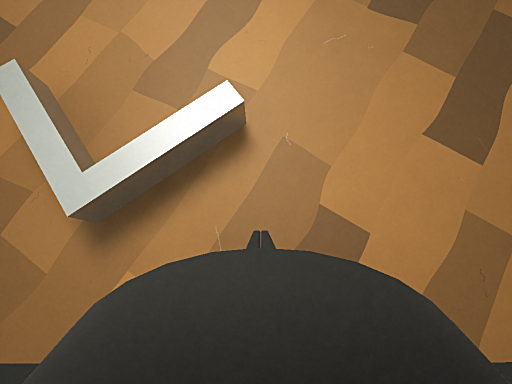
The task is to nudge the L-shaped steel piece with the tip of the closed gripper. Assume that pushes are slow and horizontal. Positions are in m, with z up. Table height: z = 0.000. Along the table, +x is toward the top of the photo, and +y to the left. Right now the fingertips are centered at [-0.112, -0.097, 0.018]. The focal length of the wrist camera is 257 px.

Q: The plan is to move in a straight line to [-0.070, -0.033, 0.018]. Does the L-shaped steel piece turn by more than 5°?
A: No.
